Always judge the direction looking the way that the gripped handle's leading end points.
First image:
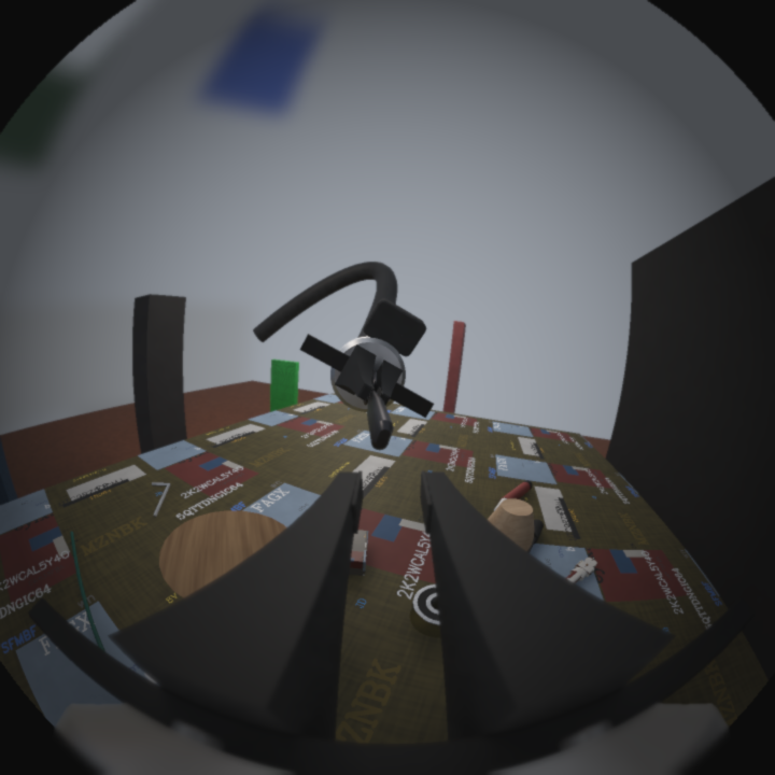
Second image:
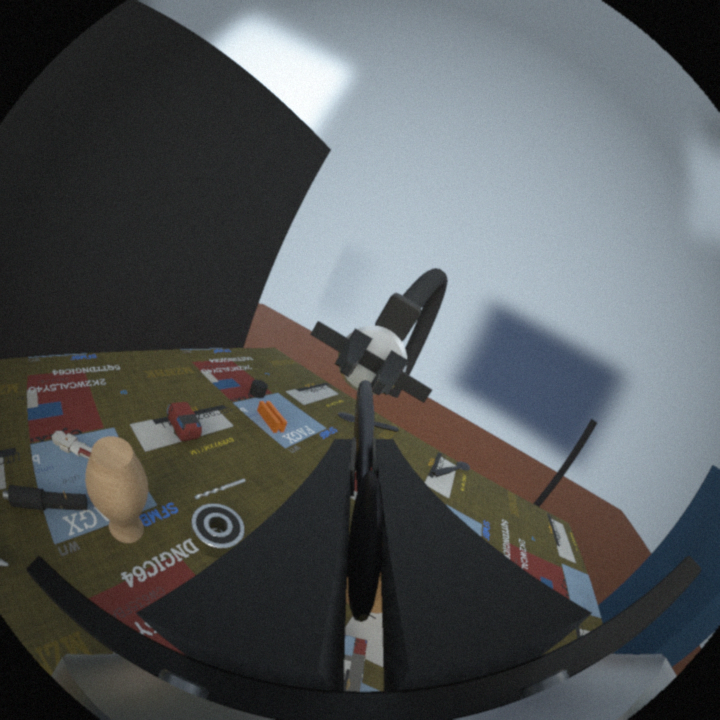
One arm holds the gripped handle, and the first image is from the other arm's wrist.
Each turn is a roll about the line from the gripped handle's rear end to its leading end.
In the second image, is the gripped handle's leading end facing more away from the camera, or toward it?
away
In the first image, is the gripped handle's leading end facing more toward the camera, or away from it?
toward
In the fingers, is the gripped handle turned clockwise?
yes
